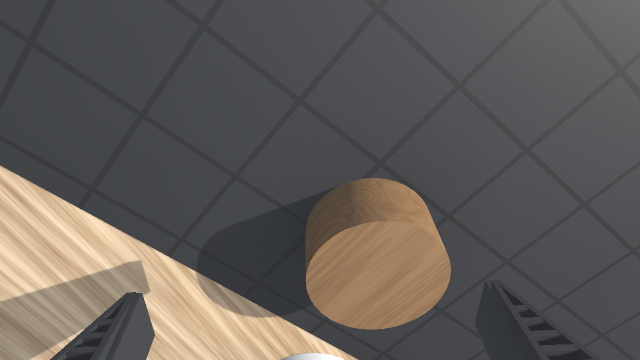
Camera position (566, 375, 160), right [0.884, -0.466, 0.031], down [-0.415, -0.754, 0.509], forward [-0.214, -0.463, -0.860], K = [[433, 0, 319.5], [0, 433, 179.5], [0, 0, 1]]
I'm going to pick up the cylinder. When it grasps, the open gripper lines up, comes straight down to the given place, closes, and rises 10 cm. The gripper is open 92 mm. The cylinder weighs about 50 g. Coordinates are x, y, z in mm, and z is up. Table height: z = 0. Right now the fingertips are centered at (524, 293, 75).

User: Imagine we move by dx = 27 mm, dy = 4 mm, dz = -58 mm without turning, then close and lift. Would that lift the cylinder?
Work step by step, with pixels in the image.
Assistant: Open fingertips: (246, 162) and (490, 155)
Their height above the table: 17 mm
Way in: clear.
Between the pads: nothing. They close 10 mm to the side of it.
Answer: No.
